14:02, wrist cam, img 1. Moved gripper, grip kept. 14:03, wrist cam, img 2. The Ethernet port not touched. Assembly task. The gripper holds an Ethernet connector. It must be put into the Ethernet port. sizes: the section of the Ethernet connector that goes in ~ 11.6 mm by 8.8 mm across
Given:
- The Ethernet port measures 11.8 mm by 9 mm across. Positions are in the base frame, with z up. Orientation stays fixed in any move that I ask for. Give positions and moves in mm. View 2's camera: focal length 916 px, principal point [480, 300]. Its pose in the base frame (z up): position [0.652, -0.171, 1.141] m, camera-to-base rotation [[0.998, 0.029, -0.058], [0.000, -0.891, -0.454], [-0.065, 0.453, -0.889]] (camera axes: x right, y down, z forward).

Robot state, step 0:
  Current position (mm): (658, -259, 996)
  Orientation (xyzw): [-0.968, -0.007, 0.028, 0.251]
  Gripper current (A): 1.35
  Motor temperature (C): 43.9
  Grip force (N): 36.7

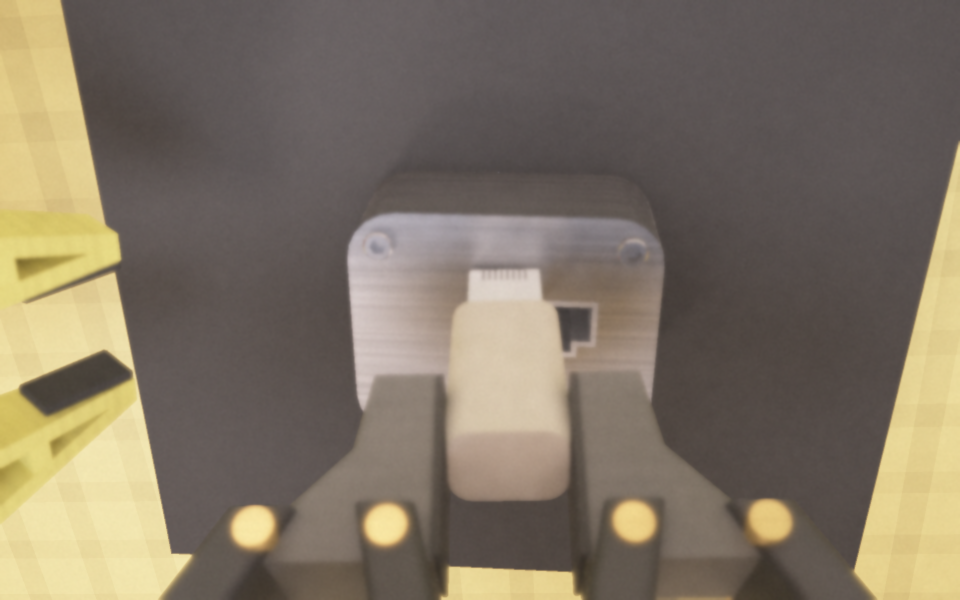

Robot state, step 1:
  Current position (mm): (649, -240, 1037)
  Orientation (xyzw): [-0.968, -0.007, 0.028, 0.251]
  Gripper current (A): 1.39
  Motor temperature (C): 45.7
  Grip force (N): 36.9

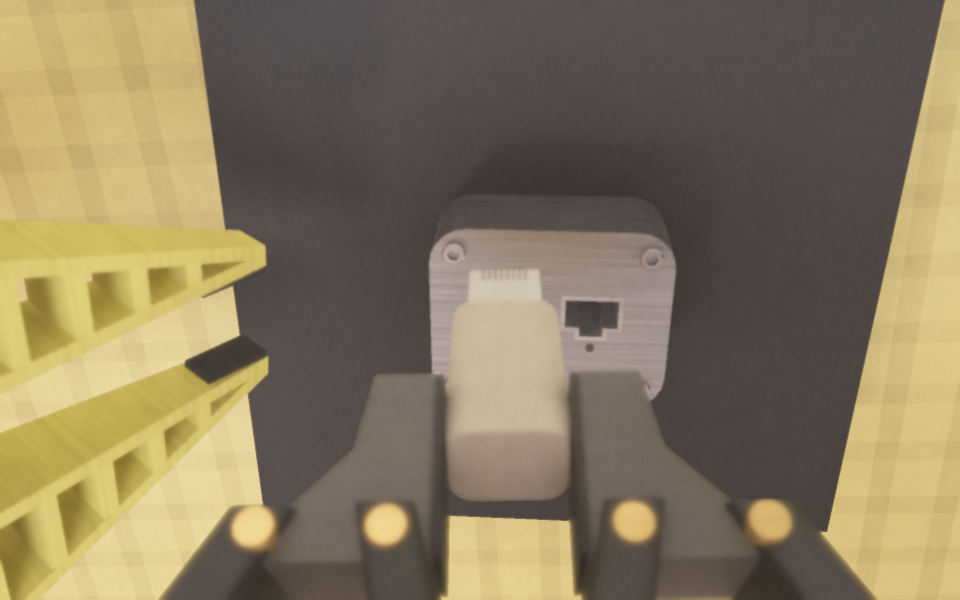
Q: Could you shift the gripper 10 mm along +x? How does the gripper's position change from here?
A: (10, 0, 0)
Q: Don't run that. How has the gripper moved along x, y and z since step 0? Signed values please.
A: (-9, 19, 41)
